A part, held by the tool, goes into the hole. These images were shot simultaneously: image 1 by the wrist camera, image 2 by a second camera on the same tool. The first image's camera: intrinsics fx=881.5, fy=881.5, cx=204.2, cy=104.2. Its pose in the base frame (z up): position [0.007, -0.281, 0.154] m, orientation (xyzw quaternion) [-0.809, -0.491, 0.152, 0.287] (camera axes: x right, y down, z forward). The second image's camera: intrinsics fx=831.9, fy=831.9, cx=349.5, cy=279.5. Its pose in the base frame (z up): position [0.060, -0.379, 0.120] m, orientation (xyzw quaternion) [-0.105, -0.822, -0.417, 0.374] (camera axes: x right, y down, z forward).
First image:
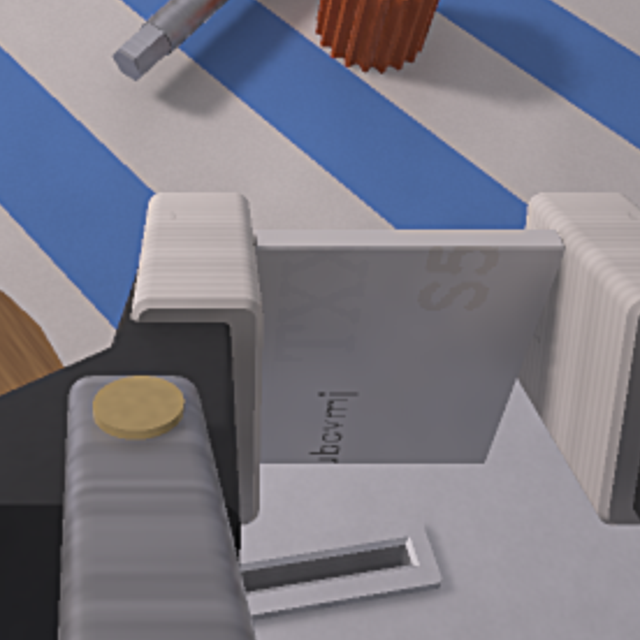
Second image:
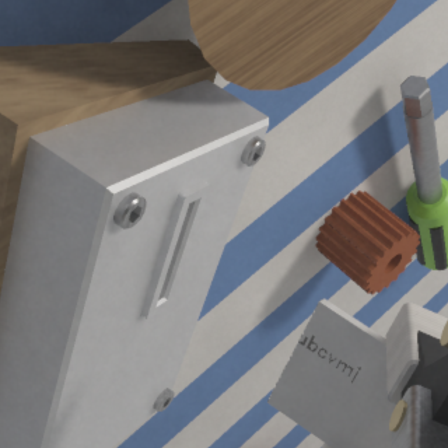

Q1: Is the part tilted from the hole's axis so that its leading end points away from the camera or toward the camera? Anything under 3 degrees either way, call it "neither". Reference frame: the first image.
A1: neither
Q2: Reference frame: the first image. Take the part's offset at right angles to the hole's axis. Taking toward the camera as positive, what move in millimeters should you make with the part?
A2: -1.2 mm
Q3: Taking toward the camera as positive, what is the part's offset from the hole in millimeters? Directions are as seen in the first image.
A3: 1.2 mm
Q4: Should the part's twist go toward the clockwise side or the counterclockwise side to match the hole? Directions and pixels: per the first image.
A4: counterclockwise
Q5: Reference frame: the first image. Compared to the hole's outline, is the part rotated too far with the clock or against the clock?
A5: with
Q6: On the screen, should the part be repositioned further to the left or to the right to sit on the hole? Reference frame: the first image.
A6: It should be repositioned further to the left.
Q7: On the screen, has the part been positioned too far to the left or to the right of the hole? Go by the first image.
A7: It has been positioned too far to the right.
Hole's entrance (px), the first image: [314, 567]
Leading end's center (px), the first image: [362, 455]
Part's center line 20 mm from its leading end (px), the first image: [388, 332]
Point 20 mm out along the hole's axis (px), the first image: [329, 485]
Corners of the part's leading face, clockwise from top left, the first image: [242, 445], [478, 445], [484, 464], [243, 464]
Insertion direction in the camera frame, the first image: [0.00, 0.78, 0.63]
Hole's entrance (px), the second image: [177, 254]
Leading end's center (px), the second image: [294, 351]
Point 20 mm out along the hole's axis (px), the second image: [261, 310]
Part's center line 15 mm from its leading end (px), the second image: [361, 396]
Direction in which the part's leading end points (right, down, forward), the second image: [-0.83, -0.53, 0.19]
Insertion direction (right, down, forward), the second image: [-0.83, -0.53, 0.19]
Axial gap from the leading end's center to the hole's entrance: 29.6 mm
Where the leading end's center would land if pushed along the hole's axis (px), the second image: [168, 266]
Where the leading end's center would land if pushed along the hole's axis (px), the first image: [335, 584]
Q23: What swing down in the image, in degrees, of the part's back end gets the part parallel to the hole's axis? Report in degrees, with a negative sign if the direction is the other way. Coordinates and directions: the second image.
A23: 0
